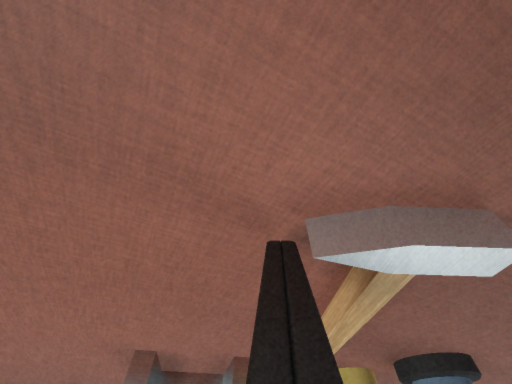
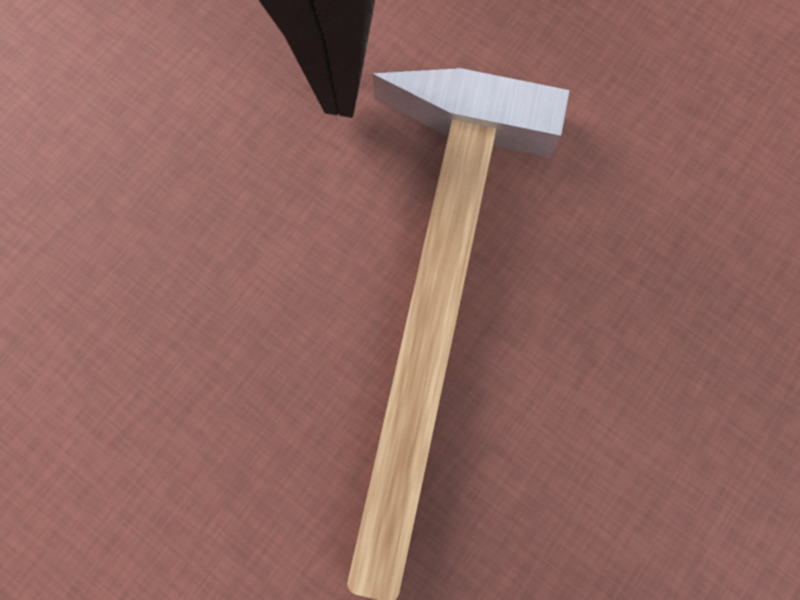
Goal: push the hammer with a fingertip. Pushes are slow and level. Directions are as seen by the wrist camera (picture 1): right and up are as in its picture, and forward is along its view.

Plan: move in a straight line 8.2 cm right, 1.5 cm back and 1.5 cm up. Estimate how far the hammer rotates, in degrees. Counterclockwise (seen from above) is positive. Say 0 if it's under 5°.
-63

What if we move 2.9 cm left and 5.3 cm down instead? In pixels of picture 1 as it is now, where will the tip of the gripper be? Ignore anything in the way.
(218, 358)

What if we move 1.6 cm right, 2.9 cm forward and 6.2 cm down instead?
(299, 338)
